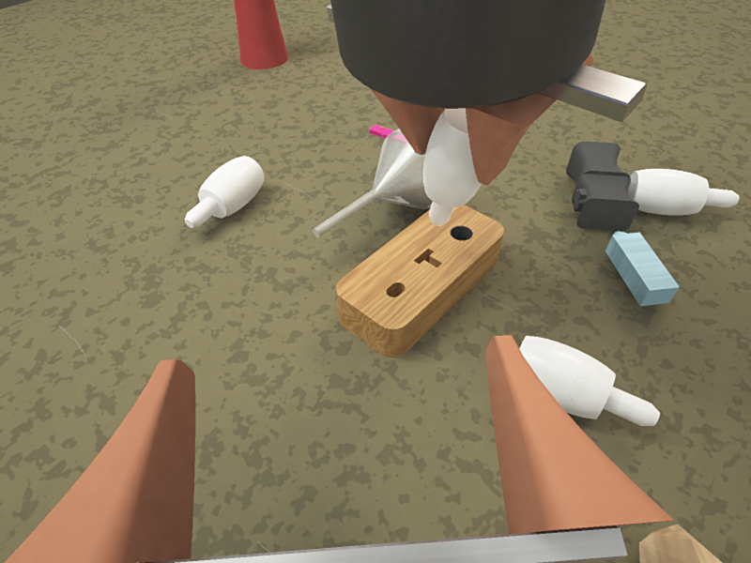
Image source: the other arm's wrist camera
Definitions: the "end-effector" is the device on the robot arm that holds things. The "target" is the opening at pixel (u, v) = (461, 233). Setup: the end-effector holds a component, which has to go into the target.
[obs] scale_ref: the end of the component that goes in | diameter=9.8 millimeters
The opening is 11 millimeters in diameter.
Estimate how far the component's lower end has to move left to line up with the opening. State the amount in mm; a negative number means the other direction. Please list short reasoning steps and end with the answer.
Leading end at (437, 221), opening at (461, 233)
Gap along the axis ≈ 21.7 mm
Pushed straight in, it lands at (434, 254)
Its miss has a component of 24.1 px left
Scale that way ≈ 1.99 px/mm
Offset = 24.1 / 1.99 = 12.1 mm
Final answer: -12.1

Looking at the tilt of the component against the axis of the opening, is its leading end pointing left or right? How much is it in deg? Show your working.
Leading end at (437, 221)
30 mm back along its center line: (453, 172)
If it were straight, that would be at (443, 166)
The difference has a component of 10.8 px right
At about 2.42 px/mm, that's 10.8 / 2.42 = 4.5 mm
Its rear end leans asin(4.5 / 30) = 9° that way, so its leading end points left
Final answer: 9 degrees left

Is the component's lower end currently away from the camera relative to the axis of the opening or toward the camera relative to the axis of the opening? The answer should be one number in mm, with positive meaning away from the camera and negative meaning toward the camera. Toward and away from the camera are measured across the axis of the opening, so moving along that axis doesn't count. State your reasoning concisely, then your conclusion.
Leading end at (437, 221), opening at (461, 233)
Gap along the axis ≈ 21.7 mm
Pushed straight in, it lands at (434, 254)
Its miss has a component of 24.6 px toward the camera
Scale that way ≈ 1.34 px/mm
Offset = 24.6 / 1.34 = 18.4 mm
Final answer: -18.4

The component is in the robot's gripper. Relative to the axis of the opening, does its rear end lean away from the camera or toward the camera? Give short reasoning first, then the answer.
Leading end at (437, 221)
30 mm back along its center line: (453, 172)
If it were straight, that would be at (443, 166)
The difference has a component of 3.9 px toward the camera
At about 1.4 px/mm, that's 3.9 / 1.4 = 2.8 mm
Its rear end leans asin(2.8 / 30) = 5° that way, so its leading end points away from the camera
Final answer: toward
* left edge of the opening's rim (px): (450, 231)
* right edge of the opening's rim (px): (472, 234)
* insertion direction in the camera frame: [0.02, 0.67, 0.74]
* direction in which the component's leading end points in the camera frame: [-0.11, 0.58, 0.81]
